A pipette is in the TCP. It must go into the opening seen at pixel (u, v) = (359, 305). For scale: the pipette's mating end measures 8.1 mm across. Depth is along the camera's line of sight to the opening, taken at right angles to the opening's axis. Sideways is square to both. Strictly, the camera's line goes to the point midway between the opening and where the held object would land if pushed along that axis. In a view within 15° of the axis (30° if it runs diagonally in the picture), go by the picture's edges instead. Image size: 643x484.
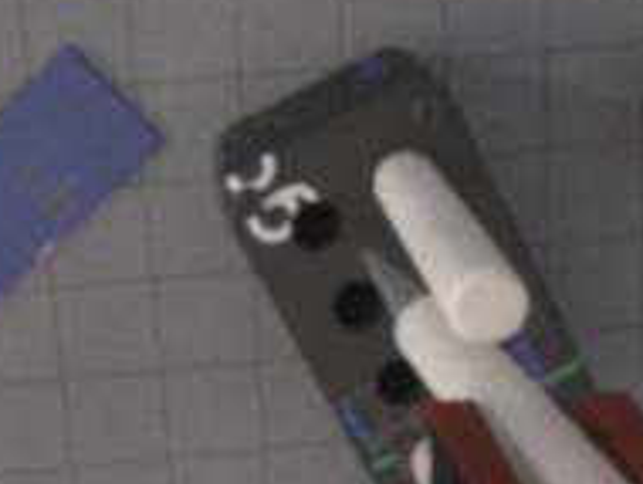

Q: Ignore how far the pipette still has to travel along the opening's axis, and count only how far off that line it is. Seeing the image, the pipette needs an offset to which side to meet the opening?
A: The left
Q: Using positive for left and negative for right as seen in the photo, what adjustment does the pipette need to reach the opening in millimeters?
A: +5.2 mm
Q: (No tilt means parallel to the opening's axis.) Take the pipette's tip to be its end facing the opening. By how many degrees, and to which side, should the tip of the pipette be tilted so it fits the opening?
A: 7° to the right
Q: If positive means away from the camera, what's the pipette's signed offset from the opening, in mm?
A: -11.3 mm
